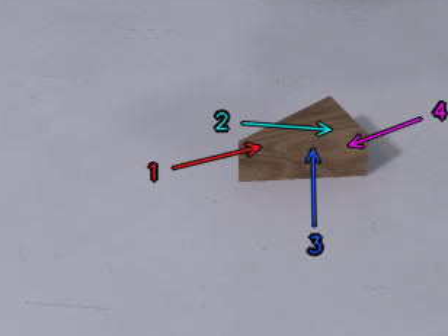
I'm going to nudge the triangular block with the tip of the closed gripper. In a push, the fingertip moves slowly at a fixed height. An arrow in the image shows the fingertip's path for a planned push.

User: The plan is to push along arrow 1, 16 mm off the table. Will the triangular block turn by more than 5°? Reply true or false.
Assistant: false

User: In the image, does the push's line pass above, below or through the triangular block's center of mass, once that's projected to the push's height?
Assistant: Through it

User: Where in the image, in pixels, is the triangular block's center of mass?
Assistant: (312, 143)

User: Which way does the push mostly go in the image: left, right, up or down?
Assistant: right
